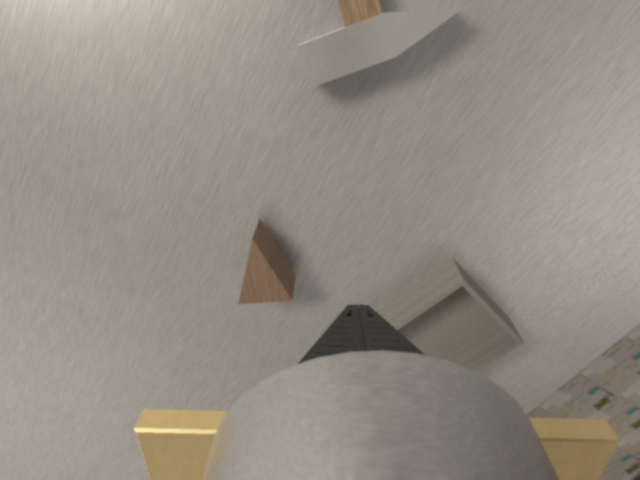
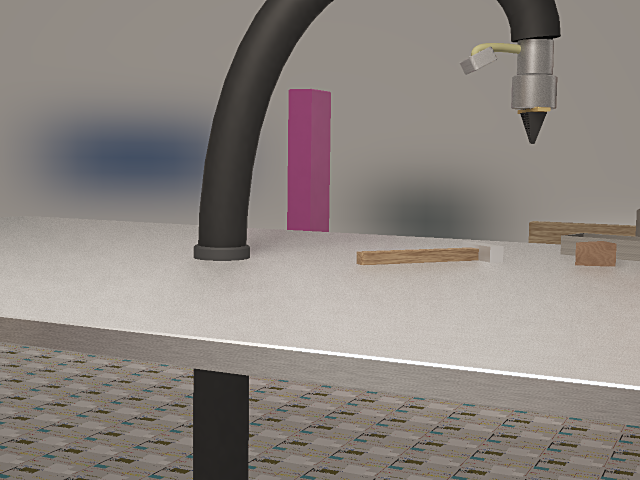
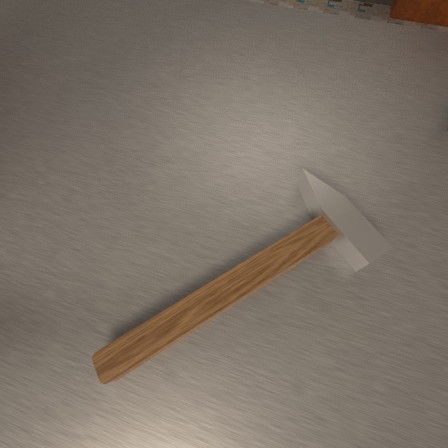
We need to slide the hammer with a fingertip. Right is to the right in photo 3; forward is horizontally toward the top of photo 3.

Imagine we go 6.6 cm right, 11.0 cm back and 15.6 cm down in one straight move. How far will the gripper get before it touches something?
All the way
